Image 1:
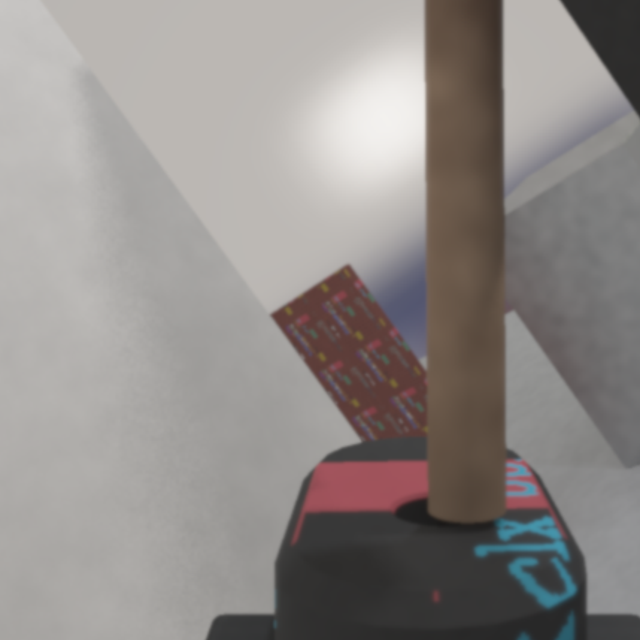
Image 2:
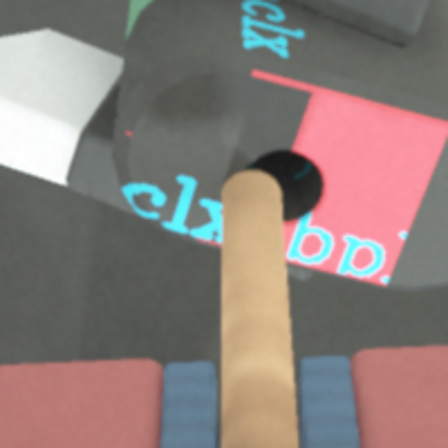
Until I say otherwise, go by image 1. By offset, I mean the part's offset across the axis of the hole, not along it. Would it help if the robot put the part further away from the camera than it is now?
Yes
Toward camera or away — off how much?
2 mm toward the camera.
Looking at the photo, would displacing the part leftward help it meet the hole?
Yes
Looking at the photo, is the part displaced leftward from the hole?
No
